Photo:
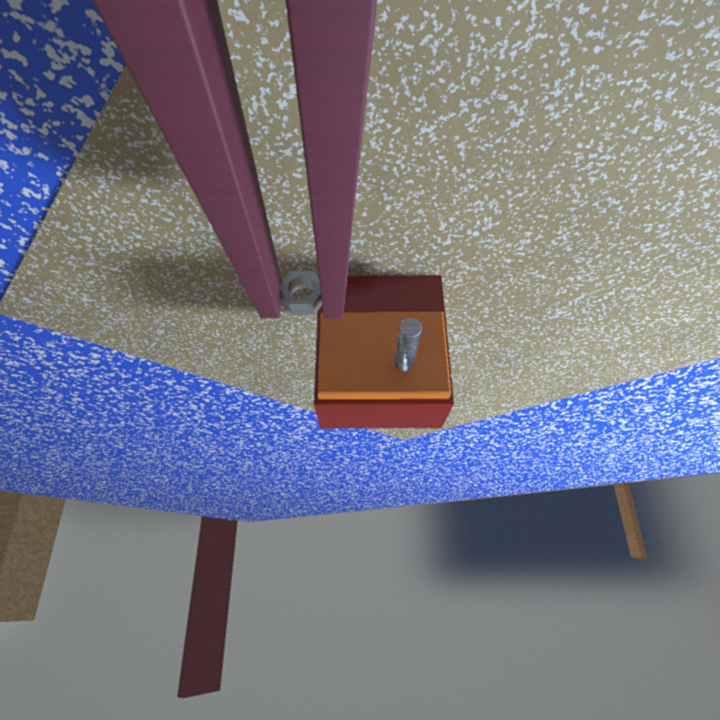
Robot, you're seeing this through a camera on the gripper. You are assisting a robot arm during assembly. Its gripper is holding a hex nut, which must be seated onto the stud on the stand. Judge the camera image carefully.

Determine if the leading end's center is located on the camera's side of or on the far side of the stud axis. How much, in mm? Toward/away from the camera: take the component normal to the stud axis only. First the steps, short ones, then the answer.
Leading end at (304, 299), stud at (410, 326)
Gap along the axis ≈ 9.2 mm
Pushed straight on, it lands at (307, 313)
Its miss has a component of 14.4 px away from the camera
Scale that way ≈ 2.45 px/mm
Offset = 14.4 / 2.45 = 5.9 mm
Answer: Far side, 5.9 mm
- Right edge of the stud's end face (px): (421, 326)
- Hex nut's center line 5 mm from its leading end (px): (302, 290)
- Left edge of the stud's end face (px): (399, 327)
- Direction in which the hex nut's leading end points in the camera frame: [0.00, 0.42, 0.91]
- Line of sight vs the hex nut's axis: 34°
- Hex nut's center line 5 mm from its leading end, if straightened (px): (302, 290)
